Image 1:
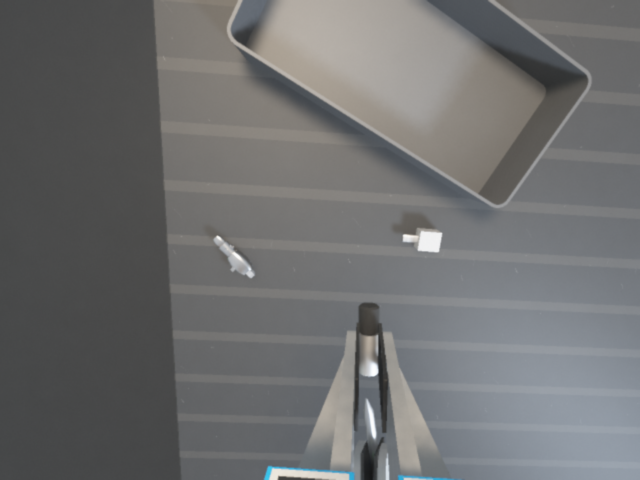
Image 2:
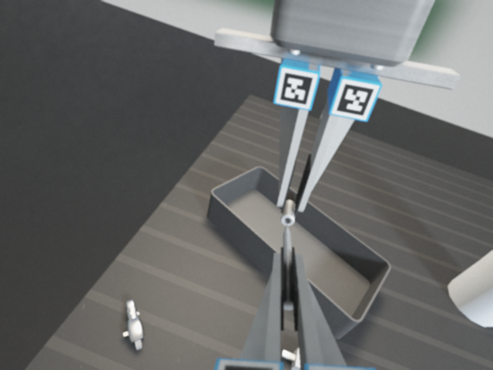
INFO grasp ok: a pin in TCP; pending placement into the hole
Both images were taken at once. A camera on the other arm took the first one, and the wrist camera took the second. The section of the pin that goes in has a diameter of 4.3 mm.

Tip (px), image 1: [366, 398]
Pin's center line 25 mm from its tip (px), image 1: [372, 444]

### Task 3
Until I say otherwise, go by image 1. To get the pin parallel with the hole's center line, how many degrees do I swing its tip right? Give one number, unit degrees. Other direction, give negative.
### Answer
7

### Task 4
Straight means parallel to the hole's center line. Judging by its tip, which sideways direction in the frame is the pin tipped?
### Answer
Left
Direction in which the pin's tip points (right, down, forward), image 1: [-0.15, -0.93, -0.33]

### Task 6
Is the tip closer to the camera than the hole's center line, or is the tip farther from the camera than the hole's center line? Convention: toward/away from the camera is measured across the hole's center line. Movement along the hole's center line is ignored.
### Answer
Closer

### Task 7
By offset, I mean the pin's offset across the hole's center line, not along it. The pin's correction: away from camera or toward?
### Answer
Away from the camera.
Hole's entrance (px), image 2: [287, 220]
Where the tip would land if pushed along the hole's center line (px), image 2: [287, 215]
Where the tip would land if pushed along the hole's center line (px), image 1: [366, 377]
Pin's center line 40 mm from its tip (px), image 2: [287, 291]

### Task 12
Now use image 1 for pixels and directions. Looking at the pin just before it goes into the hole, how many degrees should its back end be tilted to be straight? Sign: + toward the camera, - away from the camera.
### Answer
+12°

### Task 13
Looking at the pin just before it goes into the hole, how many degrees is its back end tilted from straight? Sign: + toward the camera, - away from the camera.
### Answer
-12°
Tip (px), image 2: [286, 225]
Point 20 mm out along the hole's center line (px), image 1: [367, 415]
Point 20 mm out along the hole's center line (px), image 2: [285, 243]
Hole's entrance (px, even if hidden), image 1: [368, 371]

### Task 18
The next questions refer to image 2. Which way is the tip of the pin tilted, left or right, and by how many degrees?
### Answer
Left, 6 degrees

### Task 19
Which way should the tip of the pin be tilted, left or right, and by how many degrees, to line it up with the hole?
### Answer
Right, 6 degrees

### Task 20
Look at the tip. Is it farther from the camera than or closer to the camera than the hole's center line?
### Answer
Closer

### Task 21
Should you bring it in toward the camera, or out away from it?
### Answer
Out away from it
